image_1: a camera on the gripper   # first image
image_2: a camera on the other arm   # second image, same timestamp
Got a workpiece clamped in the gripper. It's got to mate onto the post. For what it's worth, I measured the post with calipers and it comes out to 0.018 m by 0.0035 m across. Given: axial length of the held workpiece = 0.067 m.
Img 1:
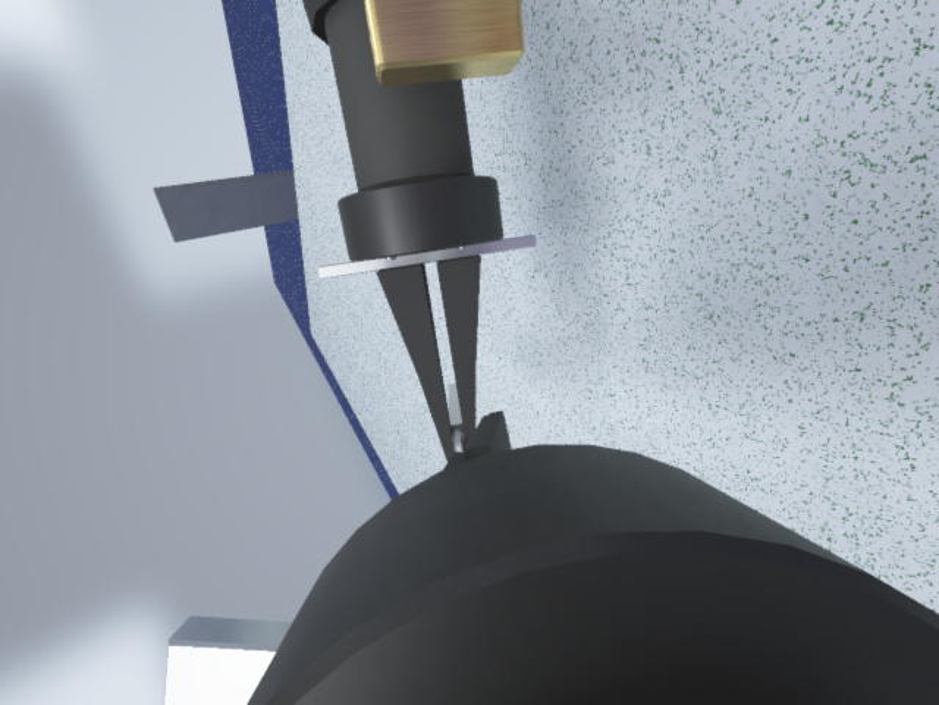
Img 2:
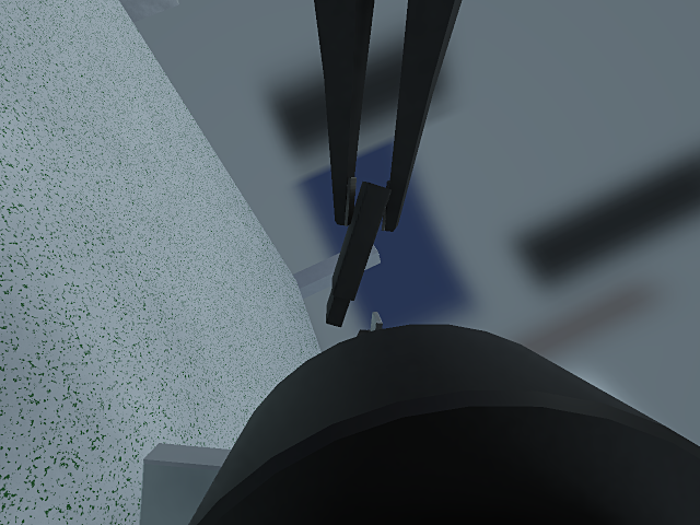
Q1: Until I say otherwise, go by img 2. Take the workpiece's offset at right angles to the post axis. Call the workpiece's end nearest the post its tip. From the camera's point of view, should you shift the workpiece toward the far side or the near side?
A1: The far side

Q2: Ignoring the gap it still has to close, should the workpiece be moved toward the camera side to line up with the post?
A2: No

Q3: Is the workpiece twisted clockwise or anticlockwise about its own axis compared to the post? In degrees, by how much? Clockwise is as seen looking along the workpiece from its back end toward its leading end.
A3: 2° anticlockwise

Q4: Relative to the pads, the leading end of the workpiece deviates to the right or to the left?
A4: Left

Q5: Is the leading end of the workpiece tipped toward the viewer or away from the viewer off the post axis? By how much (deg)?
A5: 6° away

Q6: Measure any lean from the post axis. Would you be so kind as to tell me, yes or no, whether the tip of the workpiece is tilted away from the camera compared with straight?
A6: Yes

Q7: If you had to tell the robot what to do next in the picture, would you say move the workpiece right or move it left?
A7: I'd say move it right.

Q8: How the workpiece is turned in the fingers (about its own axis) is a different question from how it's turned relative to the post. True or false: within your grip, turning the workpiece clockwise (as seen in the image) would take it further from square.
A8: False

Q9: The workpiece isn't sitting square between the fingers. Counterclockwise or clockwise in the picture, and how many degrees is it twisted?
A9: Counterclockwise, 18°

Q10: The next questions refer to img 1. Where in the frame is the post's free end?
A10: (461, 460)

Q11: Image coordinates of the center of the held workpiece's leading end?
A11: (500, 431)

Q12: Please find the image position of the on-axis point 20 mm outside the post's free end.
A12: (462, 477)

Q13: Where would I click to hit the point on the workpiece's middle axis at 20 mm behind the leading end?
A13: (496, 442)

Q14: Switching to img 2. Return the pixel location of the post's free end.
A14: (377, 316)

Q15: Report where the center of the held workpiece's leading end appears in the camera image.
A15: (333, 315)

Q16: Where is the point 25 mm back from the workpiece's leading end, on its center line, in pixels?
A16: (348, 269)

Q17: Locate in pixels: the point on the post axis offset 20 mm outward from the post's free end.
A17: (381, 280)

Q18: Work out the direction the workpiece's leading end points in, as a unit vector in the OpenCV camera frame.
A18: [-0.30, 0.92, 0.23]

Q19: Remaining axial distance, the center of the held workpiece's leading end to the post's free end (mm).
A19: 2.1 mm

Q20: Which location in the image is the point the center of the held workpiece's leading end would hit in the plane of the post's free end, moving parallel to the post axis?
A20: (333, 319)

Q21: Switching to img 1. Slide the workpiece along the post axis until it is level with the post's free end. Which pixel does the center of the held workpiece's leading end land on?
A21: (500, 429)

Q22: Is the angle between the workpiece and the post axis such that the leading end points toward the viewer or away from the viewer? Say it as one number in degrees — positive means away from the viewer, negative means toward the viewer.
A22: 7

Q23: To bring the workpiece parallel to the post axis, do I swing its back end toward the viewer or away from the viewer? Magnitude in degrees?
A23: 7° away
